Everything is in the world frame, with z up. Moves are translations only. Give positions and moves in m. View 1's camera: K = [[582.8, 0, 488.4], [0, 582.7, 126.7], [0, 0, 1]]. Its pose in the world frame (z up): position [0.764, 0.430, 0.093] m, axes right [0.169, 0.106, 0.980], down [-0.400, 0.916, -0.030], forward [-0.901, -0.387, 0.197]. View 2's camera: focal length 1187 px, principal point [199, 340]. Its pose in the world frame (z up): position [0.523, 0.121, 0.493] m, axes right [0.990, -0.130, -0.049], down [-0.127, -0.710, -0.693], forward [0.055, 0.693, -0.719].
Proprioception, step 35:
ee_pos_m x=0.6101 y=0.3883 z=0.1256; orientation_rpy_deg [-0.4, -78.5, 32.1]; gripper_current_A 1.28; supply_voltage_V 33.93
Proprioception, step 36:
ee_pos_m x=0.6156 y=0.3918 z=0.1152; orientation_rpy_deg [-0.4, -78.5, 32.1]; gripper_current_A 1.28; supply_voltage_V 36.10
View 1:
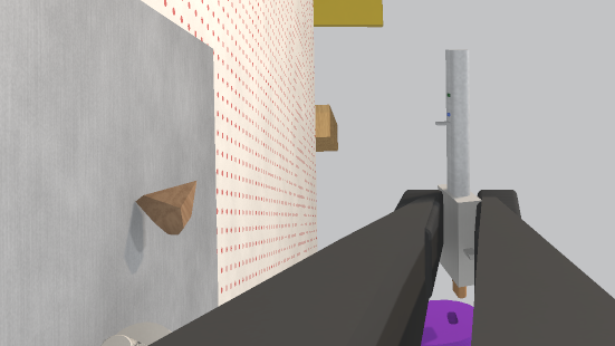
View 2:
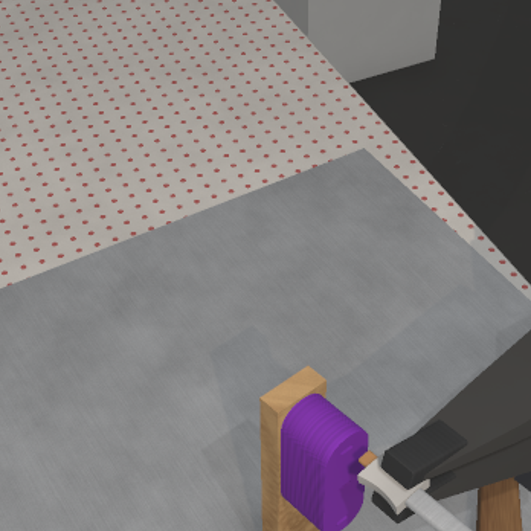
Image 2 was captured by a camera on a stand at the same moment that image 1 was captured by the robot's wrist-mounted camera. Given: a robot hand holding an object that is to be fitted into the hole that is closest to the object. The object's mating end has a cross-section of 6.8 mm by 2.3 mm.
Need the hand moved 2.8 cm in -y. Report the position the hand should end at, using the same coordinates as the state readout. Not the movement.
x=0.6156 y=0.3638 z=0.1152
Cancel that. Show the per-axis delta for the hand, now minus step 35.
x=0.0055 y=0.0035 z=-0.0104
